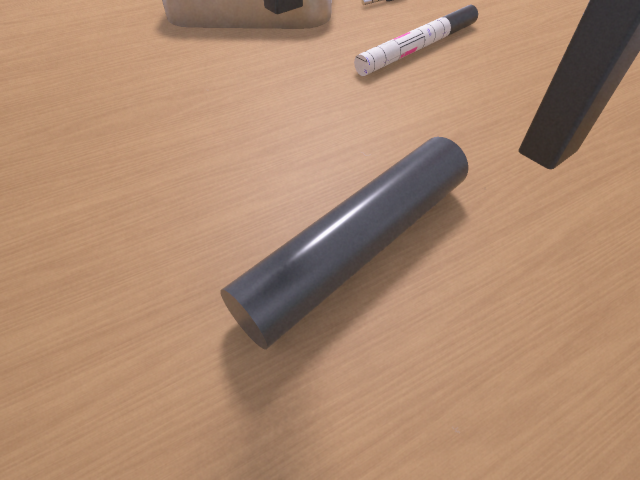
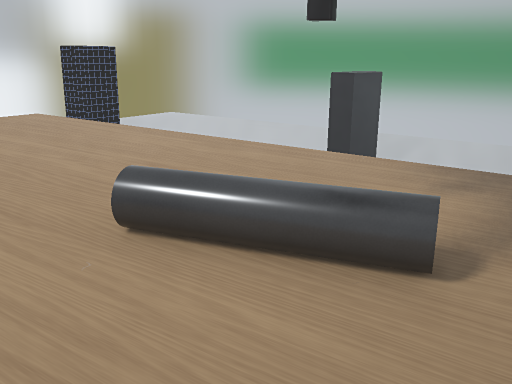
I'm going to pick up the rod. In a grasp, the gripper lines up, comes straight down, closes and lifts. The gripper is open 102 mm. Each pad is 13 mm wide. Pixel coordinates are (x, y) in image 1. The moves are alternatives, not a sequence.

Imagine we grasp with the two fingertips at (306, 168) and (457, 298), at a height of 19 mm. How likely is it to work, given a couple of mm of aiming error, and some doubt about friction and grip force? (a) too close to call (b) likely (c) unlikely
a

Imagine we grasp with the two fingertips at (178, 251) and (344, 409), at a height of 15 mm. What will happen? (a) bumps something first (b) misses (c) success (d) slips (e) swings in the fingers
c

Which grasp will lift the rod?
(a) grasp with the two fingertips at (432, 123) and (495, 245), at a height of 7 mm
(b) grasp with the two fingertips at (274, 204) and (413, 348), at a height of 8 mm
(b)

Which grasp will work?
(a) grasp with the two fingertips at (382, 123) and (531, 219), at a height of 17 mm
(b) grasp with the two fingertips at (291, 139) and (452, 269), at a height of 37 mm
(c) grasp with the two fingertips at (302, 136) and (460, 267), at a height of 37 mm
(a)

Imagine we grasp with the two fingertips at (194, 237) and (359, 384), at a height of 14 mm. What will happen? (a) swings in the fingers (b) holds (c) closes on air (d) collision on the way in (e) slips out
b

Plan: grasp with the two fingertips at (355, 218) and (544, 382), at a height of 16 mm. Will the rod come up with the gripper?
No.
